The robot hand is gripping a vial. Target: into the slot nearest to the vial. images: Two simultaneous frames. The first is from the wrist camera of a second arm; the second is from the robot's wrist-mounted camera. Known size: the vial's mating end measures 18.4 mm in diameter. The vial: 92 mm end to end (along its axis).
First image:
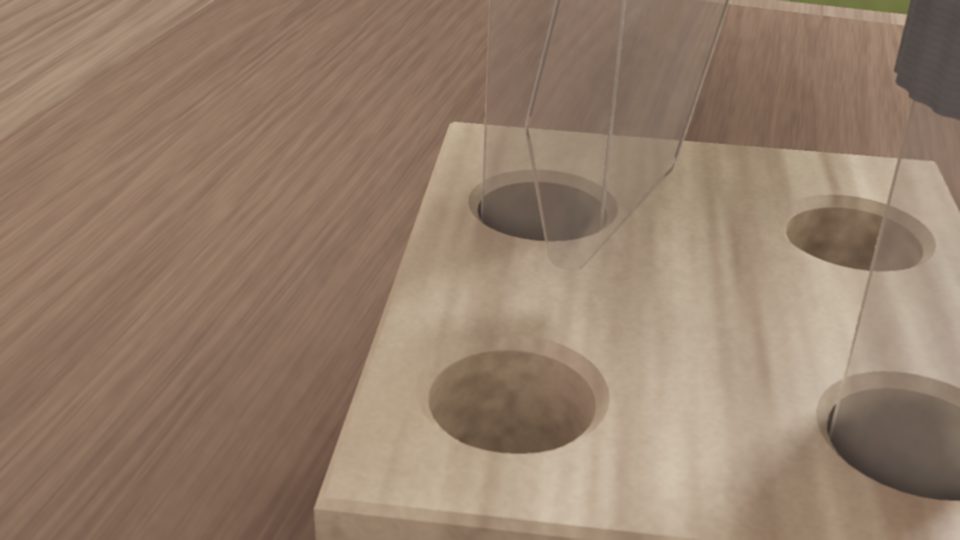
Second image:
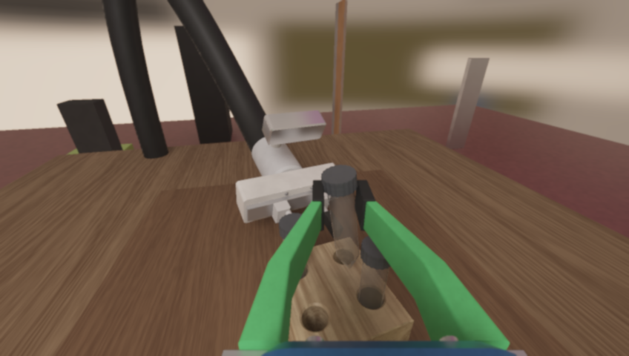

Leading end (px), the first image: (566, 260)
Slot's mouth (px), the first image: (512, 389)
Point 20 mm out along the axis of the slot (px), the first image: (521, 240)
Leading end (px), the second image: (349, 266)
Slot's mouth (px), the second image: (343, 255)
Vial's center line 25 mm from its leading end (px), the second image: (346, 245)
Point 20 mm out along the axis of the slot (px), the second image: (344, 238)
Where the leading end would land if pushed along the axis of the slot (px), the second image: (348, 271)
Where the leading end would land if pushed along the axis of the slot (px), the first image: (562, 306)
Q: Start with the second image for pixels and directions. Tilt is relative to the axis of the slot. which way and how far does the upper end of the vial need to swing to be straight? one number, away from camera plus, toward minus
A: +7°
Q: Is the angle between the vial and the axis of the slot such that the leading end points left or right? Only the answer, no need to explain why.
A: Right
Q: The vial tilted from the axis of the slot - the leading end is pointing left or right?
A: Right
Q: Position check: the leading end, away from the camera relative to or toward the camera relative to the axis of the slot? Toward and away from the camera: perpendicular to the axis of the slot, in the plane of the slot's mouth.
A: Toward
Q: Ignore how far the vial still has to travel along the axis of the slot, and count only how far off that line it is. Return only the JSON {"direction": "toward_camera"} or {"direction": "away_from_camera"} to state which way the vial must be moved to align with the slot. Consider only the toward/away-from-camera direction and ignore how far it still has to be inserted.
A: {"direction": "away_from_camera"}
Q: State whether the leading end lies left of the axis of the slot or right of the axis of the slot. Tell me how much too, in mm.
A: Right, 5 mm
